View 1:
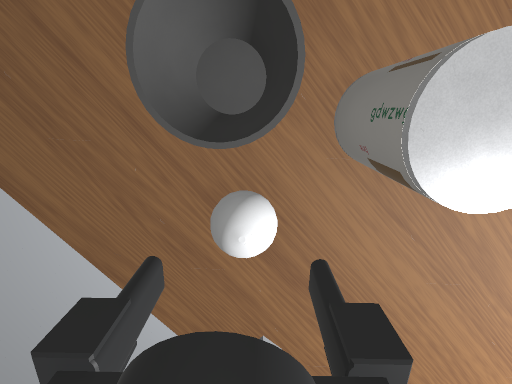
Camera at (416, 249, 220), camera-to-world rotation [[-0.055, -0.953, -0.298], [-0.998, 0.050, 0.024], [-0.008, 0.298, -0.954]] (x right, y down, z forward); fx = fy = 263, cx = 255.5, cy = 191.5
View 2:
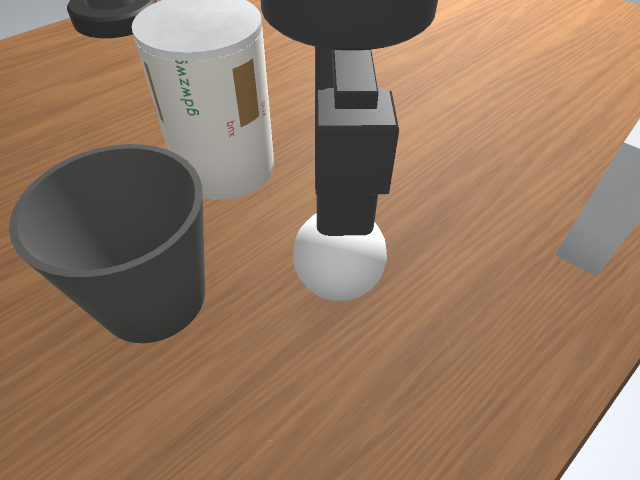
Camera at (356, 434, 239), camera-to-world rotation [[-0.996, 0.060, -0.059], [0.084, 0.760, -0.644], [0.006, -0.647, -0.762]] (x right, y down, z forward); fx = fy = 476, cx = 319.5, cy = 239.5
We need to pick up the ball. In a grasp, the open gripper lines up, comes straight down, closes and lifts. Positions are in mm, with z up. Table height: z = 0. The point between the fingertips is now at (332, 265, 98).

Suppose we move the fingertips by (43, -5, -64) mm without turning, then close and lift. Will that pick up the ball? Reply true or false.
false

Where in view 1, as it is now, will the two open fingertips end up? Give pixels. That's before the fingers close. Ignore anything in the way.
(191, 169) and (300, 171)

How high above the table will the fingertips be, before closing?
34 mm
